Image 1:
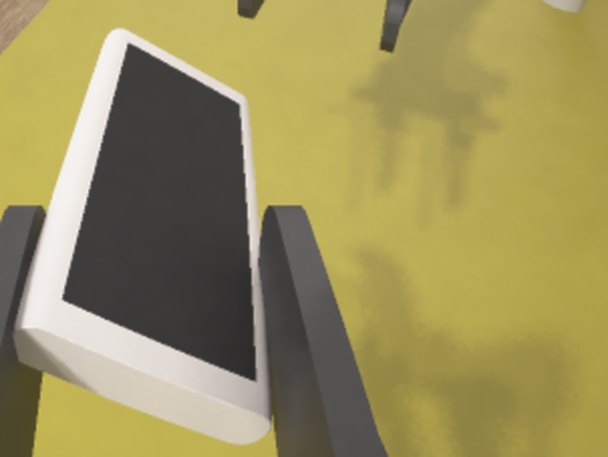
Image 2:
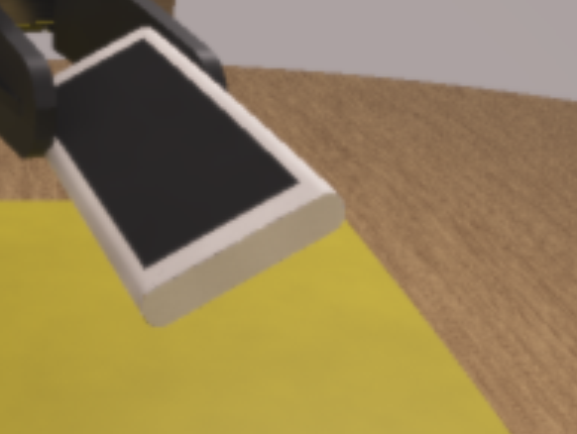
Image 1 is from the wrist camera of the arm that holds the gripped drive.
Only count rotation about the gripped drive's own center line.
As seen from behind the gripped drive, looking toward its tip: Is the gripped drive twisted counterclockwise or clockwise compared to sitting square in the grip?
clockwise
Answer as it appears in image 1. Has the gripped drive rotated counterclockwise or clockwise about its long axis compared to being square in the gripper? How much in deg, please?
clockwise, 30°
